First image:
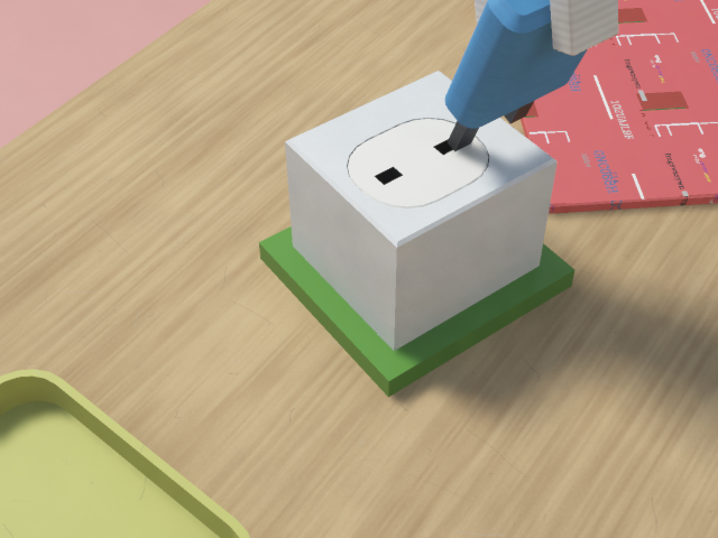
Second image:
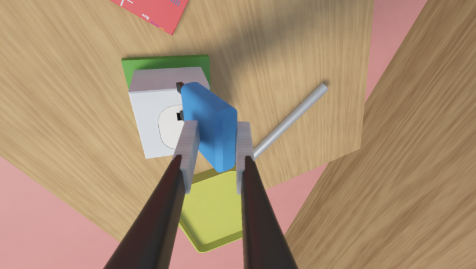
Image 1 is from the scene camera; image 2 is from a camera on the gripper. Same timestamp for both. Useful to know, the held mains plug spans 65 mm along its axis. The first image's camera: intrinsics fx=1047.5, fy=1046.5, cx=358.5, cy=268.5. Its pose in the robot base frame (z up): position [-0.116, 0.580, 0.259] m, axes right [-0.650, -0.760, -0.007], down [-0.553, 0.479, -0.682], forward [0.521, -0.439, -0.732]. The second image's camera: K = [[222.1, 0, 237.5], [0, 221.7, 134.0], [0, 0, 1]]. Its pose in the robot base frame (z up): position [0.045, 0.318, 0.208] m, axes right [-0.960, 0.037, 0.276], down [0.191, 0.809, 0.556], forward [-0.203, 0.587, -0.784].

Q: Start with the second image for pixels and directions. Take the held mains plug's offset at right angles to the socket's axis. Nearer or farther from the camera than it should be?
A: nearer

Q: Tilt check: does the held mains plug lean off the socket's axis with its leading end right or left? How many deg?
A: 19.1 degrees left

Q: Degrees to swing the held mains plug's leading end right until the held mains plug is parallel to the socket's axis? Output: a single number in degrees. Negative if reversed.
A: 19.1

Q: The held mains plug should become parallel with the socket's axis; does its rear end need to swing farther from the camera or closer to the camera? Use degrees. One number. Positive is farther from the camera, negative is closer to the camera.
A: 0.0
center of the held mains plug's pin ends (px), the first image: (486, 129)
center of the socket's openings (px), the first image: (418, 160)
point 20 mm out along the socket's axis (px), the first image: (420, 106)
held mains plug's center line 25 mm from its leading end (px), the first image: (513, 79)
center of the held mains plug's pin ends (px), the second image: (180, 100)
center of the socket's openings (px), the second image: (181, 128)
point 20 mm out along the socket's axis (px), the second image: (183, 143)
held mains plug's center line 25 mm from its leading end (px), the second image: (196, 114)
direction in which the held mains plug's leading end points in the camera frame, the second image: [-0.58, -0.48, 0.66]
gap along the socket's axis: 0.8 mm
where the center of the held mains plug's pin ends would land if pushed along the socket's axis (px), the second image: (180, 99)
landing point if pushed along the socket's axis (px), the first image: (486, 131)

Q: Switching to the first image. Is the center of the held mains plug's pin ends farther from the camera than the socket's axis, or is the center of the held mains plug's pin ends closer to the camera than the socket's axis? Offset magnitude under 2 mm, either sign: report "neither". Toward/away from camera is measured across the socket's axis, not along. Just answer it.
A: farther
